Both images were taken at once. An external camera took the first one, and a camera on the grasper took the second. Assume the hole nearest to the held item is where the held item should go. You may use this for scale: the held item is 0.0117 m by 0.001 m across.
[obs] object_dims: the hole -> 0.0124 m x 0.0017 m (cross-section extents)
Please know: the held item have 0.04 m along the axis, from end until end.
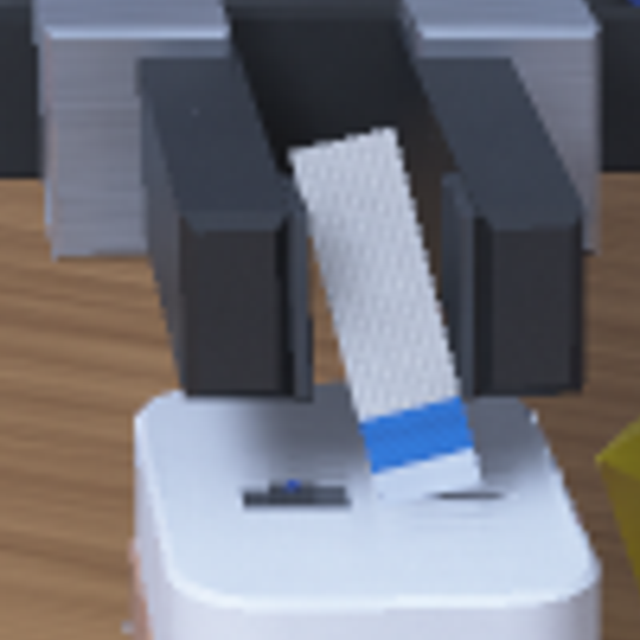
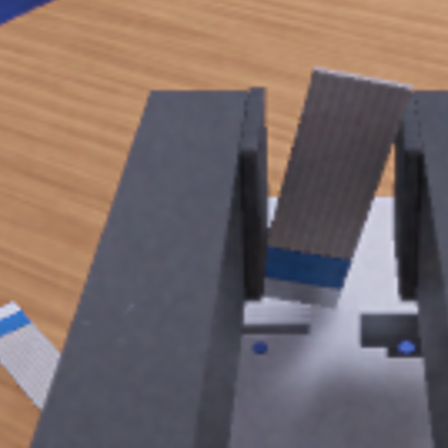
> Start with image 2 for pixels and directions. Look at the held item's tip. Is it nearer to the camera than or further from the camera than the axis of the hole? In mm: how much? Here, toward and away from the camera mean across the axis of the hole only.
4.1 mm further
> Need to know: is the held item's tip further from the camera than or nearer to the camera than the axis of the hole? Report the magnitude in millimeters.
4.1 mm further
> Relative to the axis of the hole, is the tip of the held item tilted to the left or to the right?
left
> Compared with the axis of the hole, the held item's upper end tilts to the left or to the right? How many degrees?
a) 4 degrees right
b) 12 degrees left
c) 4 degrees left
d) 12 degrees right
d
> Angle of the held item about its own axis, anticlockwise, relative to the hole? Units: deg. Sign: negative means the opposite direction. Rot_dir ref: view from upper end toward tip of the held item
0
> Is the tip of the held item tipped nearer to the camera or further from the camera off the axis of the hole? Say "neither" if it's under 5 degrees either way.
further
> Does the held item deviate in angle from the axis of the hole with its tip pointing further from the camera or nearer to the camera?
further
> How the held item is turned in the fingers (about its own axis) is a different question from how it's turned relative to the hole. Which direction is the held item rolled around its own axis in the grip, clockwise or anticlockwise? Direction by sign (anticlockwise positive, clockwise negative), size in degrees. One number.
-1
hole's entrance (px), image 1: (464, 495)
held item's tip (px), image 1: (431, 495)
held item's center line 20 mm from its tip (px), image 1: (387, 319)
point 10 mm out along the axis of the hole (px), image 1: (464, 410)
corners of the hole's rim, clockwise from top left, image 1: (409, 493), (517, 491), (519, 496), (410, 498)
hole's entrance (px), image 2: (262, 329)
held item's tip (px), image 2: (294, 299)
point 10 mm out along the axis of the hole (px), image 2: (259, 268)
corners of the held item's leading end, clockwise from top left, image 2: (252, 289), (335, 303), (335, 309), (252, 295)
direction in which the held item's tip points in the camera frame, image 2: [-0.22, 0.77, 0.60]
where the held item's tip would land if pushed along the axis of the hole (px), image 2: (294, 308)
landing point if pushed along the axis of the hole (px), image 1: (431, 508)
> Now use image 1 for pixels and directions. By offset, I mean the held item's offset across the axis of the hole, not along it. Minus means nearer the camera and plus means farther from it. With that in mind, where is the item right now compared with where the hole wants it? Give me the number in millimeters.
-4.8 mm
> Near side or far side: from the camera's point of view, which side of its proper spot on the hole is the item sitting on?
Near side
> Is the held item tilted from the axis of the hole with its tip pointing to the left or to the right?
right
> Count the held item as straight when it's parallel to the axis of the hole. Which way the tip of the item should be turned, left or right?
It should be turned to the left.
